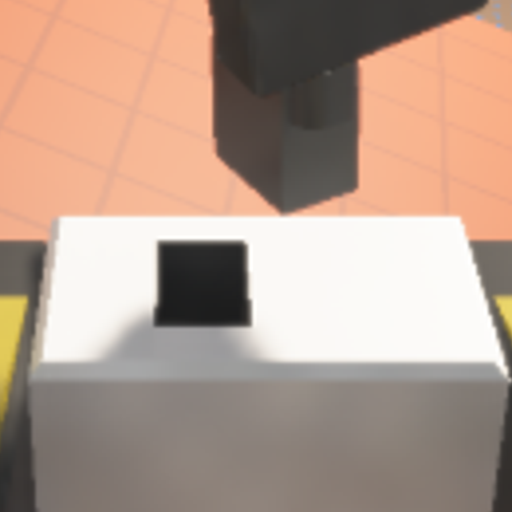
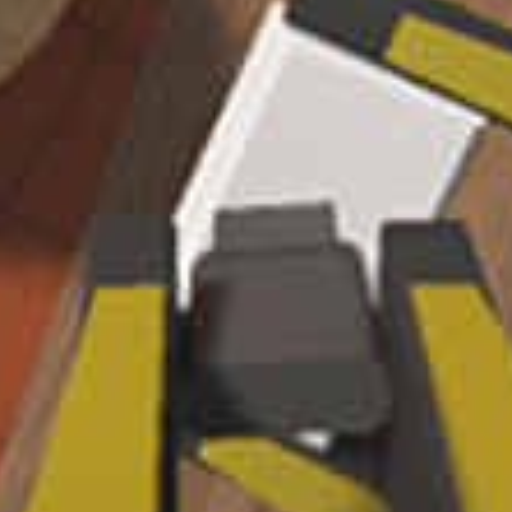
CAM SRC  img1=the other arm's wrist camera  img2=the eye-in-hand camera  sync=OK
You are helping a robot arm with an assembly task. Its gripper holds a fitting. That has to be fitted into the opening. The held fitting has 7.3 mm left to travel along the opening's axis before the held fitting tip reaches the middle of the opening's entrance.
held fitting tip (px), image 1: [284, 174]
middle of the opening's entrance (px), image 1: [202, 281]
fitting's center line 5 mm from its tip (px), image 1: [284, 119]
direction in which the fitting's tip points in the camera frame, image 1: [0.04, 0.90, 0.44]
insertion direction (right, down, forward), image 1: [0.00, 0.89, 0.45]
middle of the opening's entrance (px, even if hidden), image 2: [283, 294]
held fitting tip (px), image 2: [275, 240]
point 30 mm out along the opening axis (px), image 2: [305, 441]
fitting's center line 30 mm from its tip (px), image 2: [285, 396]
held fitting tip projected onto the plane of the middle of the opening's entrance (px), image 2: [271, 214]
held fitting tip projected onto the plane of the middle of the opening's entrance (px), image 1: [281, 250]
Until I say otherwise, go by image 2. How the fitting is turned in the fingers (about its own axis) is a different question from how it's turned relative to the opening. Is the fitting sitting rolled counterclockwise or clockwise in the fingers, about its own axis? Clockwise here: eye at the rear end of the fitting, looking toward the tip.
counterclockwise
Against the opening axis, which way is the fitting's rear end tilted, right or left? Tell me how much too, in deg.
left, 2 degrees
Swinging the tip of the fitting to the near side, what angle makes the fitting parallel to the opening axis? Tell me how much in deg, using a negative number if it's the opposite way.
-1
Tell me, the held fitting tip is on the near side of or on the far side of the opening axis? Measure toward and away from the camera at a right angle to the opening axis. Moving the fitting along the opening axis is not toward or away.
near side
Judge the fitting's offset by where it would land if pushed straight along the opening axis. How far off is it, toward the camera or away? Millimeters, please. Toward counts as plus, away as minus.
+7.6 mm
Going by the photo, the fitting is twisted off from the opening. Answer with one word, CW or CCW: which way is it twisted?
CCW
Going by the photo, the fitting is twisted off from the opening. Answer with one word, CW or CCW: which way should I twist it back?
CW
